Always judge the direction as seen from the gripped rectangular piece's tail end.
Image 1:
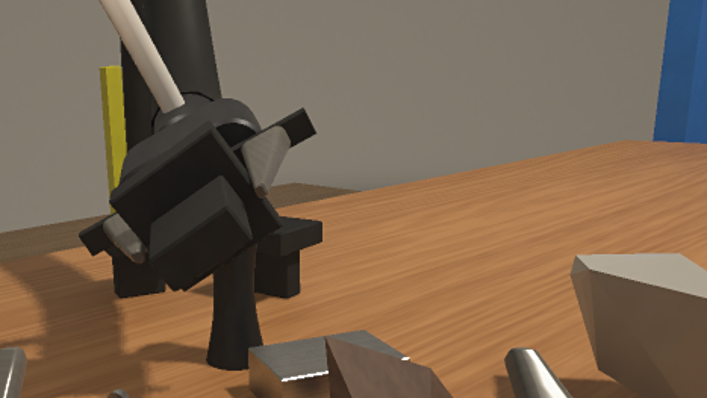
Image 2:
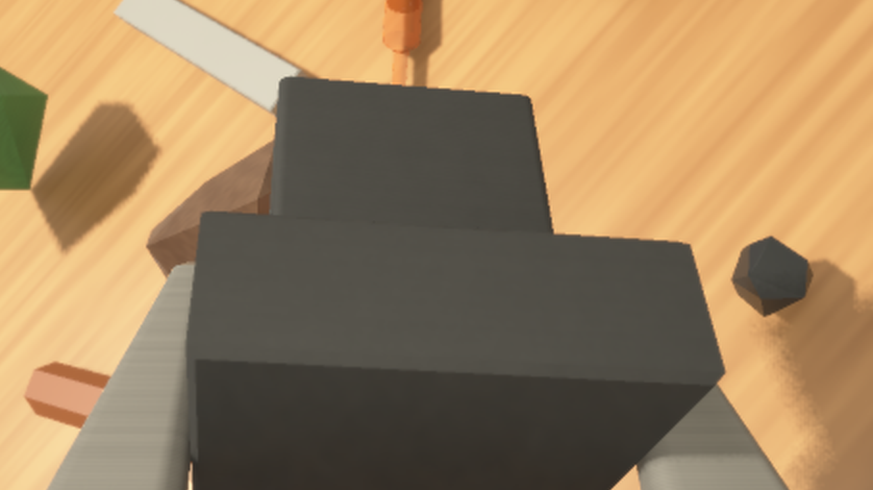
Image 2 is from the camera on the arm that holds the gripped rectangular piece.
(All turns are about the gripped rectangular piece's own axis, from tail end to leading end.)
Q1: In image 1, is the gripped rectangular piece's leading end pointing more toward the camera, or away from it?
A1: toward
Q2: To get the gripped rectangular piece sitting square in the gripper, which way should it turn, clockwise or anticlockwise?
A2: anticlockwise
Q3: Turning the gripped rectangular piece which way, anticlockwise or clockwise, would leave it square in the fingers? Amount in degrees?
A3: anticlockwise, 6.5°
